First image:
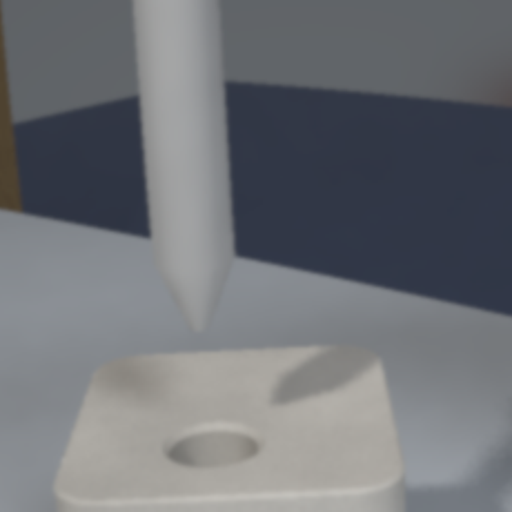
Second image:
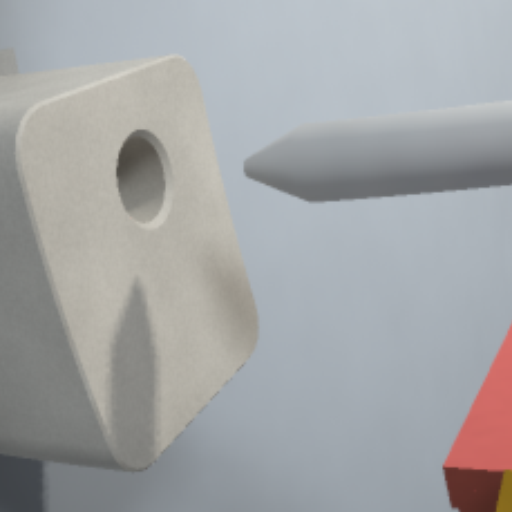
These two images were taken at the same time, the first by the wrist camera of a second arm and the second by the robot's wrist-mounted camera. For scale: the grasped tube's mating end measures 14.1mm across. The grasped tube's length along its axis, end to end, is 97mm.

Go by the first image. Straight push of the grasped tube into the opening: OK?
Yes. It's lined up and straight, so slide it straight in.
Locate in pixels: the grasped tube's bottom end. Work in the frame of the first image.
(199, 327)
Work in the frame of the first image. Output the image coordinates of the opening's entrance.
(213, 444)
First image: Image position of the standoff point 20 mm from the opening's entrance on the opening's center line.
(205, 343)
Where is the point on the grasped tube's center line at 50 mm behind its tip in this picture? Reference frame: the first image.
(179, 45)
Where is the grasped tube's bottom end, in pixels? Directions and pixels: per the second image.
(248, 168)
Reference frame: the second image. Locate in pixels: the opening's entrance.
(146, 179)
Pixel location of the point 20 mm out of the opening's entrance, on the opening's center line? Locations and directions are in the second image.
(232, 173)
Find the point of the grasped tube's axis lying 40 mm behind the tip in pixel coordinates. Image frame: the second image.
(452, 149)
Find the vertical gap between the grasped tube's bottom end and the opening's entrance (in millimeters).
23.2 mm
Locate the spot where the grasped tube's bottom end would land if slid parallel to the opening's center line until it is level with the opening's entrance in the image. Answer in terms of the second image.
(147, 175)
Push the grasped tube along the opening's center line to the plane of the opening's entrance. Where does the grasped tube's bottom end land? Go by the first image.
(209, 445)
